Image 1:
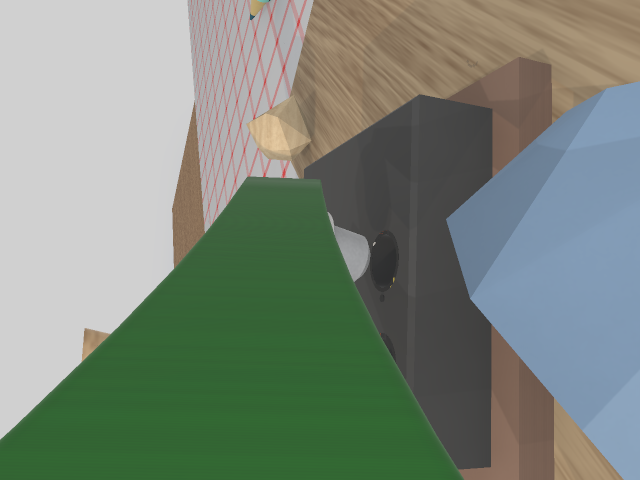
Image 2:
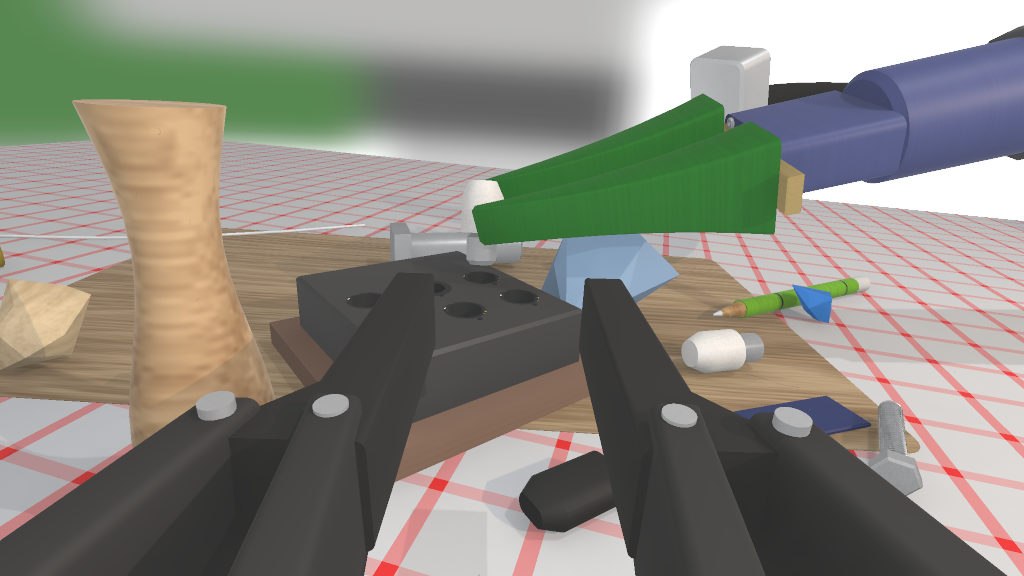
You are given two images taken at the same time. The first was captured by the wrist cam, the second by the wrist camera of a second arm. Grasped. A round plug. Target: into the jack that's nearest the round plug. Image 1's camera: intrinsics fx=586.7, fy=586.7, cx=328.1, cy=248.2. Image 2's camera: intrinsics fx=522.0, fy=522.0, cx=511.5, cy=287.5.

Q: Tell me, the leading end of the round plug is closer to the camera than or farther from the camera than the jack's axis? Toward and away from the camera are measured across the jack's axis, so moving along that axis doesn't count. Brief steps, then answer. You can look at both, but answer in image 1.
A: Image 1: tip at (359, 261), jack at (383, 261)
Image 2: tip at (481, 264), jack at (481, 277)
Let g be the gap along the axis, d the offset away from image 1's camera, and s the offset downward in image 1
s ≈ 0.6 mm
In image 1 it looks 6.2 mm out along the axis: 0.89 g + 0.46 d = 6.2
In image 2 it looks -0.4 mm across the axis (right is positive): -0.86 d + 0.5 s = -0.4
Solving: g = 6.5 mm, d = 0.8 mm
=> Farther
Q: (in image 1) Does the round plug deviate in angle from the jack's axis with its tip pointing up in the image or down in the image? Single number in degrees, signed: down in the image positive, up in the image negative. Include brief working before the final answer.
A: Tip at (359, 261)
10 mm back along its center line: (327, 250)
If it were straight, that would be at (324, 258)
The difference has a component of 8.4 px up in the image
At about 3.94 px/mm, that's 8.4 / 3.94 = 2.1 mm
Its back end leans asin(2.1 / 10) = 12° that way, so its tip points down in the image
=> 12
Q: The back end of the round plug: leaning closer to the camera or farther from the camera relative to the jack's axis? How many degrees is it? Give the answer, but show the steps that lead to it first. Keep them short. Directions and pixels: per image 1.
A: Tip at (359, 261)
10 mm back along its center line: (327, 250)
If it were straight, that would be at (324, 258)
The difference has a component of 1.6 px closer to the camera
At about 1.45 px/mm, that's 1.6 / 1.45 = 1.1 mm
Its back end leans asin(1.1 / 10) = 6° that way, so its tip points farther from the camera
=> Closer, 6°
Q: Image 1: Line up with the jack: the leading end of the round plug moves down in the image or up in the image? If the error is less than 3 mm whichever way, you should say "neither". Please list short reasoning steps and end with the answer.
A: Tip at (359, 261), jack at (383, 261)
Gap along the axis ≈ 6.5 mm
Pushed straight in, it lands at (382, 263)
Its miss has a component of 2.4 px down in the image
Scale that way ≈ 3.79 px/mm
Offset = 2.4 / 3.79 = 0.6 mm
=> neither
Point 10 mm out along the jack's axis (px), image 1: (349, 258)
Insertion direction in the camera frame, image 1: [0.93, 0.08, 0.37]
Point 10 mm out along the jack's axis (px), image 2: (482, 256)
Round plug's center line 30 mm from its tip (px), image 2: (482, 195)
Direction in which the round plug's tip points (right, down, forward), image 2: [-0.03, 0.99, 0.12]
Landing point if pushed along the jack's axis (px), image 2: (480, 278)
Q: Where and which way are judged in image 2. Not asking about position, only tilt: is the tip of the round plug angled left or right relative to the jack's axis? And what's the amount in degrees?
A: Right, 1°
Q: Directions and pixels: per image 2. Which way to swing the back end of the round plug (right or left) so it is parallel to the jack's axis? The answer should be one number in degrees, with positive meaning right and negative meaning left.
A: 1
